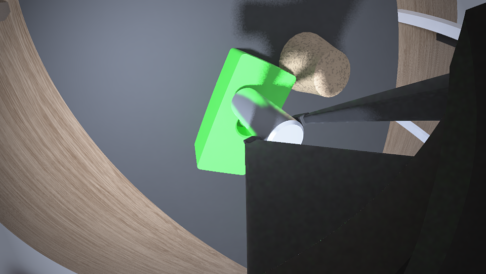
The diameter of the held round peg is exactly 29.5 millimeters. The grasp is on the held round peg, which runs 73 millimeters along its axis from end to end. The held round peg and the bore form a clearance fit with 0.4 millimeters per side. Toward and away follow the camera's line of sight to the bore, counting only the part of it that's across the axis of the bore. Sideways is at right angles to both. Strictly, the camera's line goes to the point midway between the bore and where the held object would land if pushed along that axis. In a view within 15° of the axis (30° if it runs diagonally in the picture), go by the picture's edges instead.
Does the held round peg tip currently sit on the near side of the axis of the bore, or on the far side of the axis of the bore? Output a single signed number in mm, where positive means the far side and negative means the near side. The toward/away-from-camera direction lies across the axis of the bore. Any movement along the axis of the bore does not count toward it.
-32
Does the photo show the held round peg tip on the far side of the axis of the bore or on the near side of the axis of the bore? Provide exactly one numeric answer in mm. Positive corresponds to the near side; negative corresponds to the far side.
+32
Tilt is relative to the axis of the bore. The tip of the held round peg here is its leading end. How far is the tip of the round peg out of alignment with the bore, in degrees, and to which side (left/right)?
6 degrees, left
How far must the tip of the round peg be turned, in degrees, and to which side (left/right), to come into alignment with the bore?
6 degrees, right
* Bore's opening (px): (250, 125)
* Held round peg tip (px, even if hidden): (245, 102)
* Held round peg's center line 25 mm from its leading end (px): (256, 112)
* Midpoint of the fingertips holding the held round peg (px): (272, 131)
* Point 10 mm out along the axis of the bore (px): (253, 129)
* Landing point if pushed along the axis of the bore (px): (242, 98)
